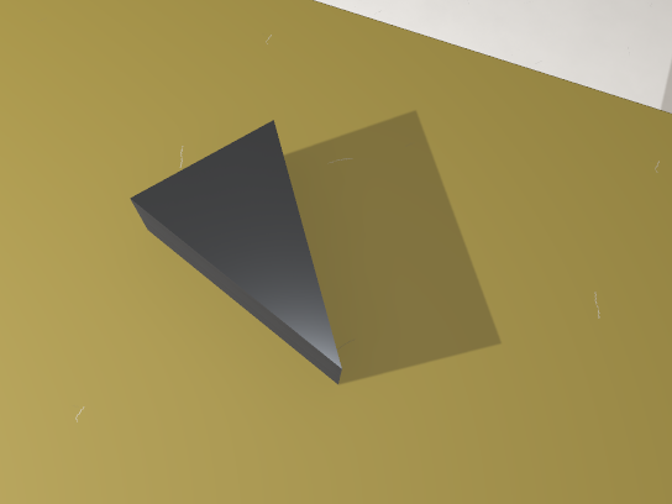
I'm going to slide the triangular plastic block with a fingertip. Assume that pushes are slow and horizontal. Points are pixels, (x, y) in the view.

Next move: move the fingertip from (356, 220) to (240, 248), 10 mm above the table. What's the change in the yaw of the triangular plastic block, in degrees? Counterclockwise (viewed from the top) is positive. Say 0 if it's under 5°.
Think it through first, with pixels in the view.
In the view, it goes mostly left.
The center of mass is at (249, 238). Projected to the push's height, it's at (250, 244).
The push's line passes through the center of mass.
Pushing left, through the center of mass, slides it with almost no turn.
Answer: 0
